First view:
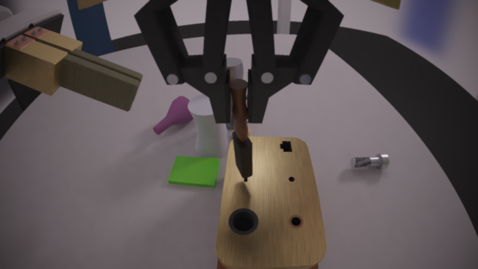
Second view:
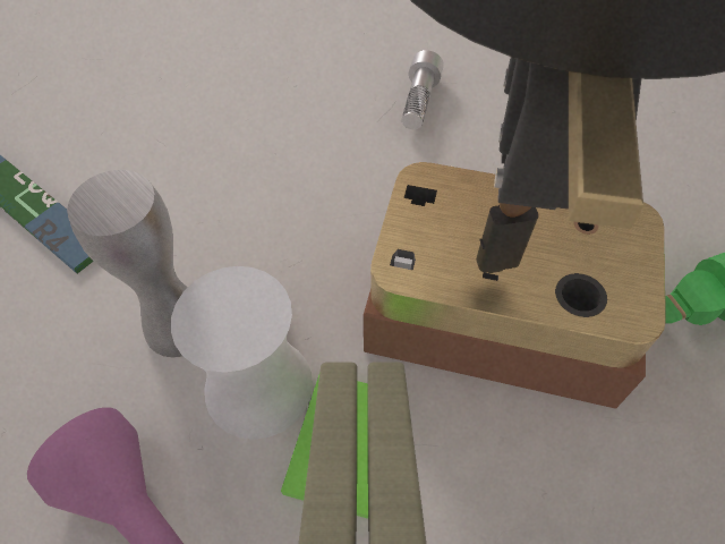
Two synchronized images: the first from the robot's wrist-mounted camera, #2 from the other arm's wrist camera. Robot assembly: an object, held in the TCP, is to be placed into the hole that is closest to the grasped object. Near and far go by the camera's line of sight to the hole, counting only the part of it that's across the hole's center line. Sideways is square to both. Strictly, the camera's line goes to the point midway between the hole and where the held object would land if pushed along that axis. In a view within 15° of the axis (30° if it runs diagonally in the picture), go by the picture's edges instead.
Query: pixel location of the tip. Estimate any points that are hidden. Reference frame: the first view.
[244, 174]
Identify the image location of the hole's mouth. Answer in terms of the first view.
[245, 178]
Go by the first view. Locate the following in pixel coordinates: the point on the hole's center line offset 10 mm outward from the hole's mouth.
[245, 169]
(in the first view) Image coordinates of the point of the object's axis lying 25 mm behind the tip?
[242, 149]
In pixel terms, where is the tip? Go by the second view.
[494, 270]
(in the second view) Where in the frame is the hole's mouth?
[490, 276]
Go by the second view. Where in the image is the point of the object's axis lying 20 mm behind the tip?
[505, 238]
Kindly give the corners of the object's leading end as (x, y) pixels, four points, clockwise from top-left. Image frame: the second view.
[486, 268], [500, 266], [502, 271], [488, 273]
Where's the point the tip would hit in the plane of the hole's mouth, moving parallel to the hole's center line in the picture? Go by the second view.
[491, 279]
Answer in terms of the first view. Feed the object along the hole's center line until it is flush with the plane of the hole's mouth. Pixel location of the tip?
[244, 179]
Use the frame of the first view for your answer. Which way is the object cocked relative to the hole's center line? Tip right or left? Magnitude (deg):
2° right
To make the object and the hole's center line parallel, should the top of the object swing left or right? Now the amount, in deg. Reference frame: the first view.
2° right
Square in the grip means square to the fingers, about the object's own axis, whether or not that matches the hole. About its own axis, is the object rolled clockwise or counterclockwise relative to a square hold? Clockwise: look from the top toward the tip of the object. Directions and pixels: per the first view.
counterclockwise
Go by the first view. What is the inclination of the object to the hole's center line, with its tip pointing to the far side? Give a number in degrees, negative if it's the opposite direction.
1
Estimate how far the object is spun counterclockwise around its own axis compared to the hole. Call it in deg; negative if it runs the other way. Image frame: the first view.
25
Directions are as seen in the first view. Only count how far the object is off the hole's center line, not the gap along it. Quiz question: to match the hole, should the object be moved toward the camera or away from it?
Away from it
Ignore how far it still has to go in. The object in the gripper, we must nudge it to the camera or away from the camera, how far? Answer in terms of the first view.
Away from the camera, 1 mm.
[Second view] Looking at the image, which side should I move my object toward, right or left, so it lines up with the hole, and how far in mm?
Left, 1 mm
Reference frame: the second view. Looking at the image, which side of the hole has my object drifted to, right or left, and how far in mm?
Right, 1 mm
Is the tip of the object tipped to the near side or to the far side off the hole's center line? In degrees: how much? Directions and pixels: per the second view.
2° to the far side
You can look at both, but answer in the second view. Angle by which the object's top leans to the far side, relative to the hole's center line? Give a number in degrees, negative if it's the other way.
-2
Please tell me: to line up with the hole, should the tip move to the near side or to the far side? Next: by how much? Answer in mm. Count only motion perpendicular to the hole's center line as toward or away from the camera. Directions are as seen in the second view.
1 mm to the far side
